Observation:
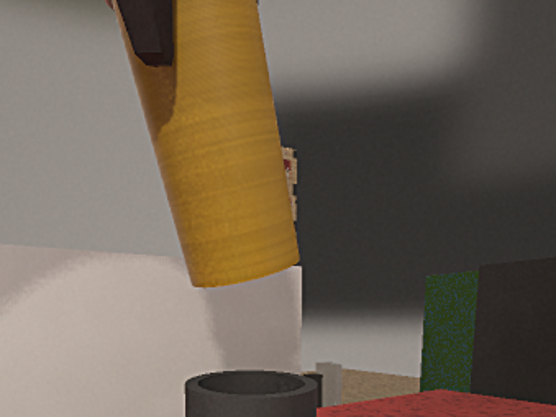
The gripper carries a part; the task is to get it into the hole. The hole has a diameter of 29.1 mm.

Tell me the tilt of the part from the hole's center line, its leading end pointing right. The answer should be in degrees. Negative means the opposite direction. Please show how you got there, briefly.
Leading end at (244, 270)
50 mm back along its center line: (192, 34)
If it were straight, that would be at (245, 48)
The difference has a component of 49.9 px left
At about 4.49 px/mm, that's 49.9 / 4.49 = 11.1 mm
Its tail end leans asin(11.1 / 50) = 13° that way, so its leading end points right
Final answer: +13

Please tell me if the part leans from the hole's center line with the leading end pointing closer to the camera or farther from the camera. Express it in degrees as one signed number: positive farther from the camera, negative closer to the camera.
+13
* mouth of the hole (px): (251, 382)
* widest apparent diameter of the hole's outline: 107 px
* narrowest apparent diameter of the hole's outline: 22 px
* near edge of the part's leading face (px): (247, 281)
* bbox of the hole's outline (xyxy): [197, 372, 304, 394]
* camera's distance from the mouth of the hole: 11.9 cm
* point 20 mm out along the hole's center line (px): (251, 307)
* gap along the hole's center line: 29.4 mm
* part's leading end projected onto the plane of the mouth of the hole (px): (244, 381)
